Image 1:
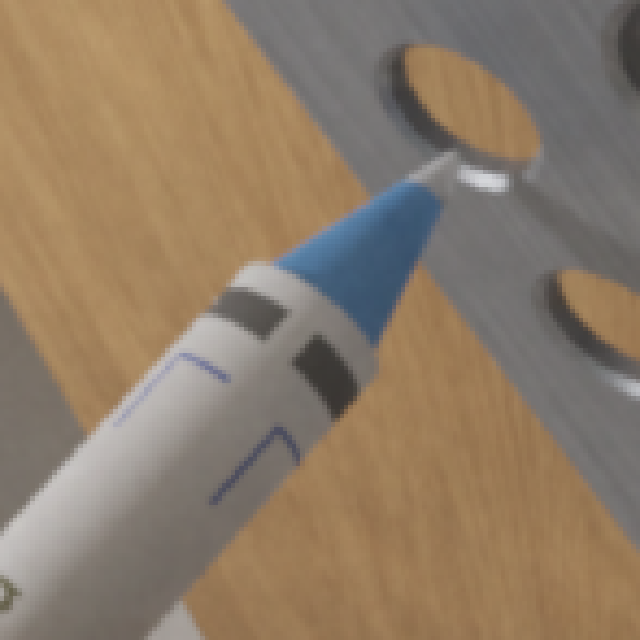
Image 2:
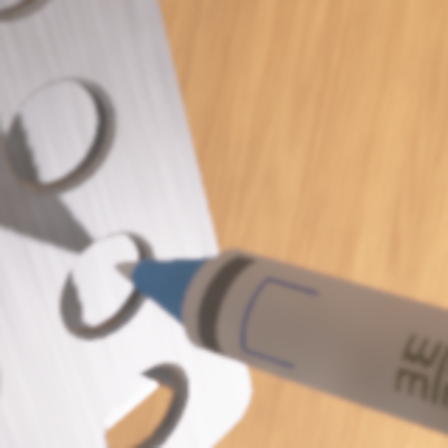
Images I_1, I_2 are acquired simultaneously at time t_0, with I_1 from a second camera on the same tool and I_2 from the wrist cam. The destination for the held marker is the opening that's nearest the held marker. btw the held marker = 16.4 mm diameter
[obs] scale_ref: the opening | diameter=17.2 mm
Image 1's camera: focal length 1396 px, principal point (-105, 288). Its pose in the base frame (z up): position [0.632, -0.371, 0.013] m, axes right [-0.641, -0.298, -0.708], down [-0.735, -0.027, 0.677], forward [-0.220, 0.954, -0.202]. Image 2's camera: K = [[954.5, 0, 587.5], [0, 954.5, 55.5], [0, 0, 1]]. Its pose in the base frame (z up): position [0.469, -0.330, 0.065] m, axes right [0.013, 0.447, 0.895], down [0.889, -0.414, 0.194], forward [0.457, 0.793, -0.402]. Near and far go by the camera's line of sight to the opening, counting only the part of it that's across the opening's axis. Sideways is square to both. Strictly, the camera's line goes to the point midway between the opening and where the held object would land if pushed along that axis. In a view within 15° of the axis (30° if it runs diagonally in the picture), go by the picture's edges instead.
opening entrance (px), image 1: (455, 118)
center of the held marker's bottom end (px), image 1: (457, 157)
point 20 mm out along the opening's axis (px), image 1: (326, 251)
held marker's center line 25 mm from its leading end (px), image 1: (300, 332)
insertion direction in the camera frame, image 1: [0.71, -0.68, 0.20]
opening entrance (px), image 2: (110, 285)
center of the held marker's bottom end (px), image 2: (118, 266)
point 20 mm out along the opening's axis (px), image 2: (195, 321)
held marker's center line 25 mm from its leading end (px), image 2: (229, 301)
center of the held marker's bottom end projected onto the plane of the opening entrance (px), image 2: (112, 263)
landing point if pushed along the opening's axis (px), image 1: (466, 147)
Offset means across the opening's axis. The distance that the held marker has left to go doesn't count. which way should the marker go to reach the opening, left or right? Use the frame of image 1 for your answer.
left
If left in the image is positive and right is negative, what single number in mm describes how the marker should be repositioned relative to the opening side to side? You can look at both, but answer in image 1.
+2.8 mm
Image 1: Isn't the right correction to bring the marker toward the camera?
Yes
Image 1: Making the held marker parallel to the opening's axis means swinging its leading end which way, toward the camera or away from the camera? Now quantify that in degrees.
3° away
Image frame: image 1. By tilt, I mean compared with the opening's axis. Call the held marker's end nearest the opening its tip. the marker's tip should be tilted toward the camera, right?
no
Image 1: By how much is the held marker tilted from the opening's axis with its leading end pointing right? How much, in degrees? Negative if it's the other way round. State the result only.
-2
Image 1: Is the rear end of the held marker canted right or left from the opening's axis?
right
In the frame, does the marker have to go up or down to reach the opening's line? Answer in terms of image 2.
It has to go down in the frame.
